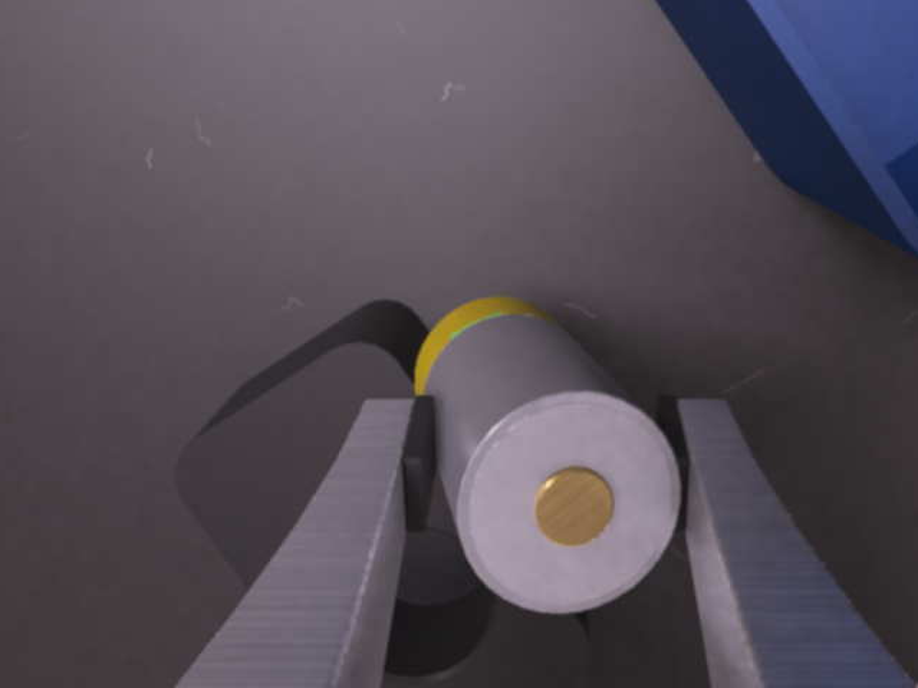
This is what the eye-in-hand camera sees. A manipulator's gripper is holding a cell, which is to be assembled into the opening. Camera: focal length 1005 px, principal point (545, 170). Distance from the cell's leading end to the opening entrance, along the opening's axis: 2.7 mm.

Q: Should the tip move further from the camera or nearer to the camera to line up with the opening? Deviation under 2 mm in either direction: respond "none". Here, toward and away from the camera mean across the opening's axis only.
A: Further

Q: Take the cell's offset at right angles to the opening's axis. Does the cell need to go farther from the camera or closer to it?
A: Farther from the camera, by 42.8 mm.

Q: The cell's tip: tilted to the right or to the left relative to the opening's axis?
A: Left

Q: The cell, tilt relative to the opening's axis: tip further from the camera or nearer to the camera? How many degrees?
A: 4 deg further

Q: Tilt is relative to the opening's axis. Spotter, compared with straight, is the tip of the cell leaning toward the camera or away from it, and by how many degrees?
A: Away from the camera, 4°

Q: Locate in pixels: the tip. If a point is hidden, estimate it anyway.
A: (495, 375)

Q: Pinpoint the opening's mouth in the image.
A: (411, 605)

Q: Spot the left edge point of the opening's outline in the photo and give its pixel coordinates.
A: (332, 590)

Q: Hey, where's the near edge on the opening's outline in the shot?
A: (426, 530)

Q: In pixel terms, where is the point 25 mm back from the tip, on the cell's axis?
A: (527, 428)

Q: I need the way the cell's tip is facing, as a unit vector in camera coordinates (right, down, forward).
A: [-0.22, -0.09, 0.97]

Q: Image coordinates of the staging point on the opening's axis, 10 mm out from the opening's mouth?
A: (403, 640)

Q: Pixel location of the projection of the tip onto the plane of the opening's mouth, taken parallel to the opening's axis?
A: (496, 370)

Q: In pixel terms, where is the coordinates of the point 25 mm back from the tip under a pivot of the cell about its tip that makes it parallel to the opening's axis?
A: (487, 434)
